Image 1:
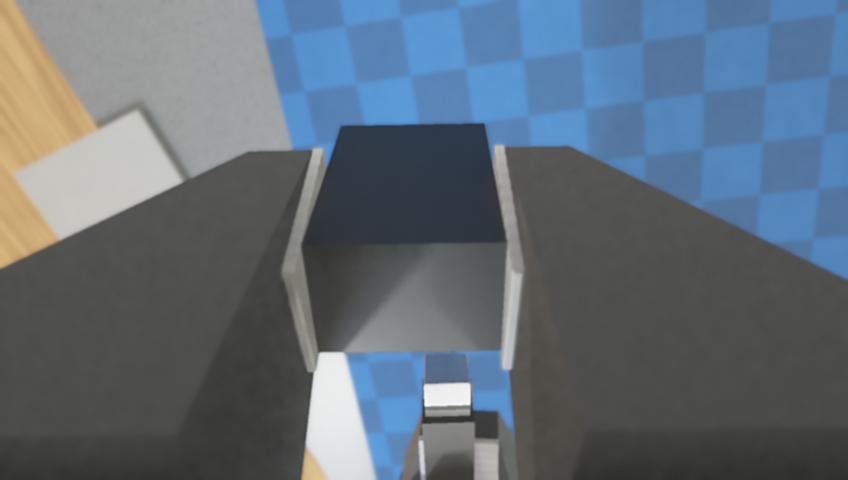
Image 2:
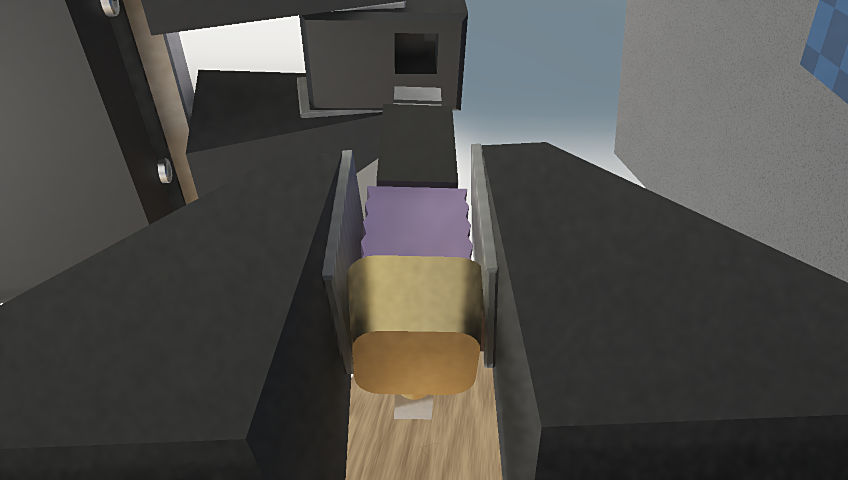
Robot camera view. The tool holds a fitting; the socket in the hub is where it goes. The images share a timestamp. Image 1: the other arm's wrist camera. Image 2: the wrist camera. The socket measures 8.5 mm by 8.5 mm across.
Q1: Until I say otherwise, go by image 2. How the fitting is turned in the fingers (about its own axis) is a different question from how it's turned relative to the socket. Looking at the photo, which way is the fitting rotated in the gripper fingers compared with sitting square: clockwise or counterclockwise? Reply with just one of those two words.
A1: clockwise
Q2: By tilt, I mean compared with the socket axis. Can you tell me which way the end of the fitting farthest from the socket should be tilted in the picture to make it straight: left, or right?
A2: Right
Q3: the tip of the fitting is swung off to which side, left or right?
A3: right
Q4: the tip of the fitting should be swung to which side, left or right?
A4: left
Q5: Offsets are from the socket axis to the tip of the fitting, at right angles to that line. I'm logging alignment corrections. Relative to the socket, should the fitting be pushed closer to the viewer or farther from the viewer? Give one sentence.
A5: It should be pushed farther from the viewer.
